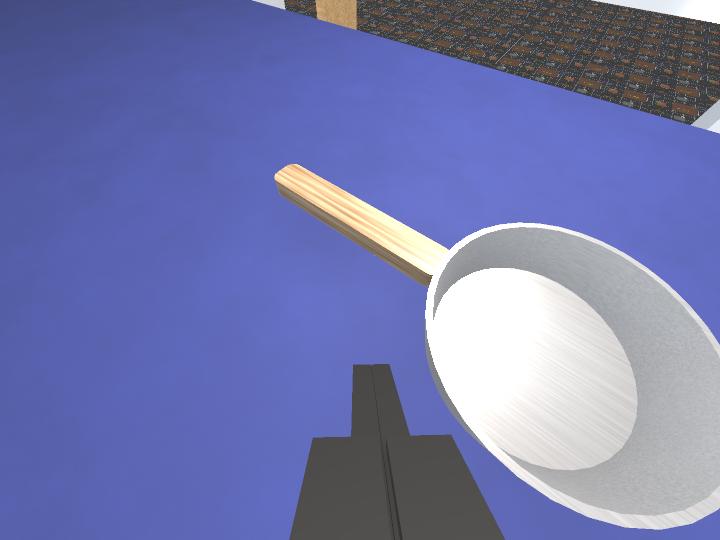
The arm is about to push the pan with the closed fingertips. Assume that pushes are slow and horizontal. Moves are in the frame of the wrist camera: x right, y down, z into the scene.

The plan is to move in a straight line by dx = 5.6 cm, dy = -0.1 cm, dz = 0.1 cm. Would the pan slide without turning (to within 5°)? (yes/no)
no

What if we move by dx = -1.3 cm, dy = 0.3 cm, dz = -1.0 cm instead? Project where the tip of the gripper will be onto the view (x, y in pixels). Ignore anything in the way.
(344, 390)

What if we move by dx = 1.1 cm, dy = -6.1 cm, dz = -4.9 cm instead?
(412, 253)
